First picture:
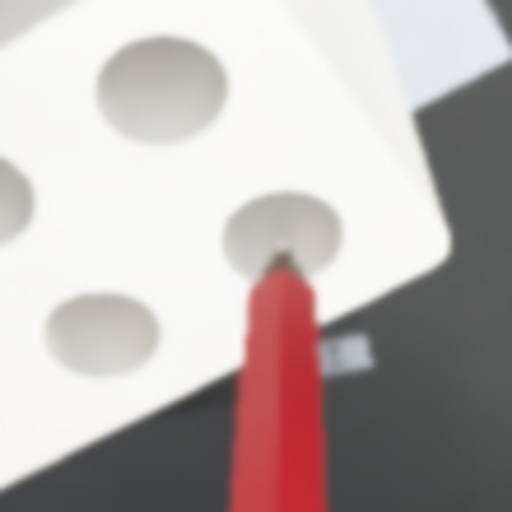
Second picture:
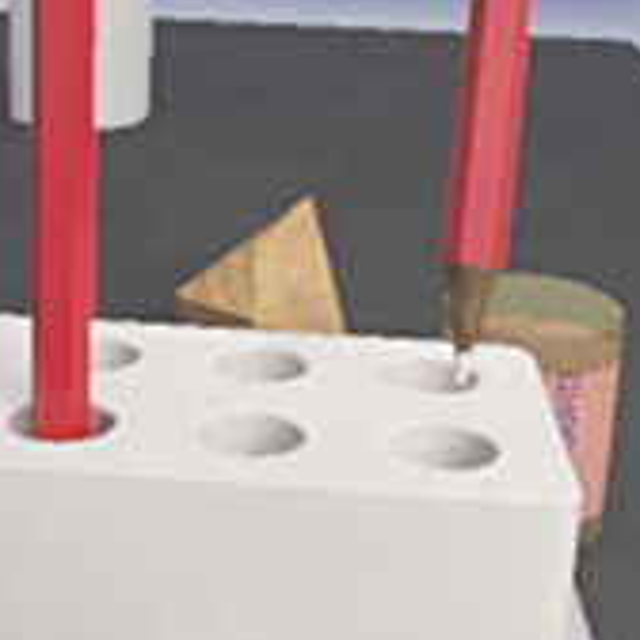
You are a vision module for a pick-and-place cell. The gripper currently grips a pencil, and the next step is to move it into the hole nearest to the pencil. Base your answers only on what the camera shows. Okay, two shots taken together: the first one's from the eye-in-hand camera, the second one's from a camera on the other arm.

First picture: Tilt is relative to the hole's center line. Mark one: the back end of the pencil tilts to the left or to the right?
left
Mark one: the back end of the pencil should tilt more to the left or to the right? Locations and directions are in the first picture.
right
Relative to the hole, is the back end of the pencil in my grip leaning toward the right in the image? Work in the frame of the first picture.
No
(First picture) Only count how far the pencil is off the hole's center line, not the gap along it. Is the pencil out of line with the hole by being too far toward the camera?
Yes
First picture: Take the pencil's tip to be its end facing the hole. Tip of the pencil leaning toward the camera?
No
